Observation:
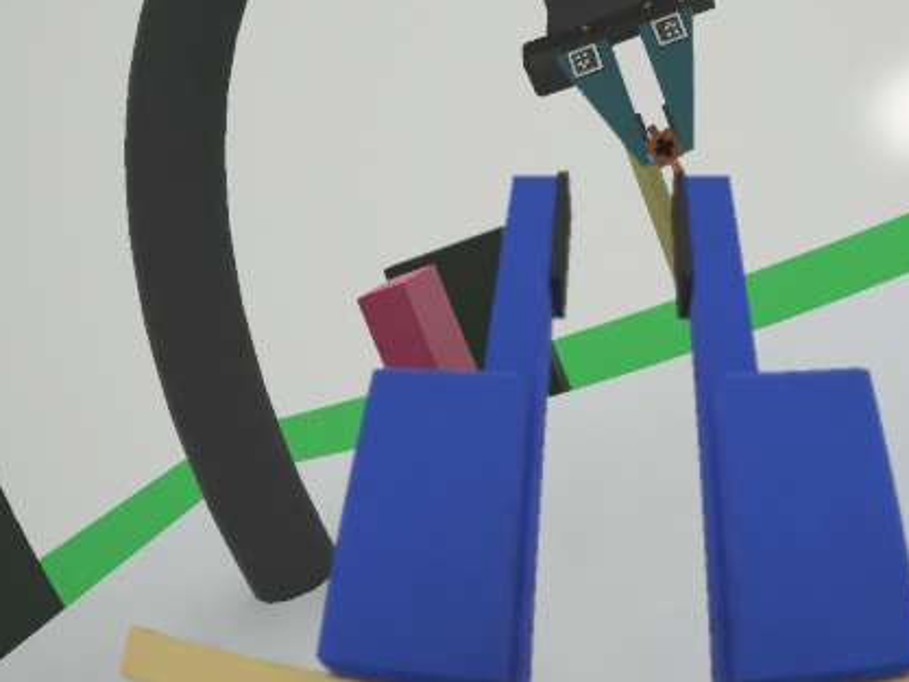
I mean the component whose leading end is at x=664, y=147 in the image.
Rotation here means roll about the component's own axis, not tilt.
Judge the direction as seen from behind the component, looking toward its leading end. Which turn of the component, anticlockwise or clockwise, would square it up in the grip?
Anticlockwise
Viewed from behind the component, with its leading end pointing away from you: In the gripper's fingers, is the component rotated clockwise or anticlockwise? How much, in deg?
Clockwise, 13°
